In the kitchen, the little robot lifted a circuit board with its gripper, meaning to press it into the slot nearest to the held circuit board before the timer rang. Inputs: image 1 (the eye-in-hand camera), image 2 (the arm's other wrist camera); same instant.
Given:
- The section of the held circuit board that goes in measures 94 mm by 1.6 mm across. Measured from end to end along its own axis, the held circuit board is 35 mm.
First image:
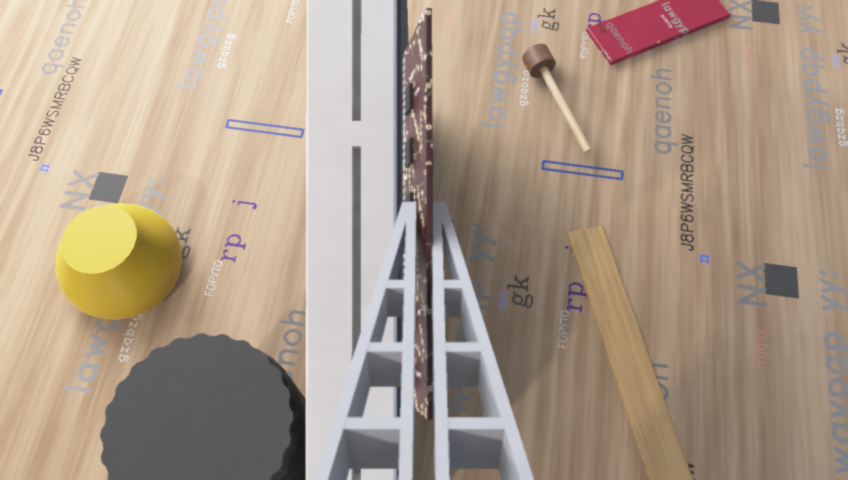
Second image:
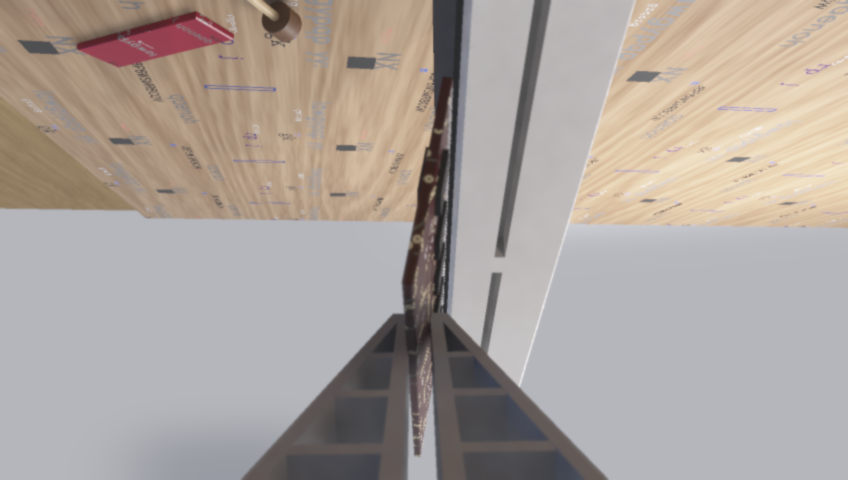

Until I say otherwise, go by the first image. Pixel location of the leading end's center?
(406,223)
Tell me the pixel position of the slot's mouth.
(356,312)
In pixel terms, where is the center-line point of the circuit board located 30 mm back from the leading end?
(425,212)
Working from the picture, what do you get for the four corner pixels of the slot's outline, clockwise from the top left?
(352,151), (361,151), (360,475), (351,475)
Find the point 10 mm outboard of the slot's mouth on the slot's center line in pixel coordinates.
(352,315)
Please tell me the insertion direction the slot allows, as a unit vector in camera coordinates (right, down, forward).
[0.00, 0.02, 1.00]
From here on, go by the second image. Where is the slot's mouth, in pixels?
(521,124)
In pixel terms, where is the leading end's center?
(442,233)
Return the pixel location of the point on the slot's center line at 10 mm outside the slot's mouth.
(527,167)
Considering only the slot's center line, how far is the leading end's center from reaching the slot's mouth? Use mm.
7 mm
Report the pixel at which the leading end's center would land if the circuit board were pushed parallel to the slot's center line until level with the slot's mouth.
(441,203)
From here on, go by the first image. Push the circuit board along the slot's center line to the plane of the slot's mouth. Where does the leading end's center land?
(406,224)
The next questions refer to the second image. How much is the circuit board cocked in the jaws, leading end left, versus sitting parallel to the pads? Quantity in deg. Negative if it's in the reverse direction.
-10
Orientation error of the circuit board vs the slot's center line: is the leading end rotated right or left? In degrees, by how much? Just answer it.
Right, 10°
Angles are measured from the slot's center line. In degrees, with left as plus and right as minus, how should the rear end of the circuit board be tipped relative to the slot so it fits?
-10°
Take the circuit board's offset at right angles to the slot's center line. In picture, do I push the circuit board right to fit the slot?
Yes
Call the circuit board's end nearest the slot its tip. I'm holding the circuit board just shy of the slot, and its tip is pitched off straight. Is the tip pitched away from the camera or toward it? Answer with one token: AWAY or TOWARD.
TOWARD
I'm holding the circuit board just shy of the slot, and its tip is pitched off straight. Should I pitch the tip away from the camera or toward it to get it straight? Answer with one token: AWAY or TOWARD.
AWAY
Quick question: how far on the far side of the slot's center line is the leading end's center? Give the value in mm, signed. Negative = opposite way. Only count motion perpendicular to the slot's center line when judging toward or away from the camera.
23
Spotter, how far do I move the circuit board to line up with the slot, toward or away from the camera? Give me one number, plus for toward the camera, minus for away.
+23 mm
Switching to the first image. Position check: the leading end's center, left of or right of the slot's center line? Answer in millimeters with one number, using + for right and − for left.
14
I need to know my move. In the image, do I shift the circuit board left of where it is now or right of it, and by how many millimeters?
Left of it, 14 mm
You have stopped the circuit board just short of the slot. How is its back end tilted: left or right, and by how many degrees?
Right, 10°
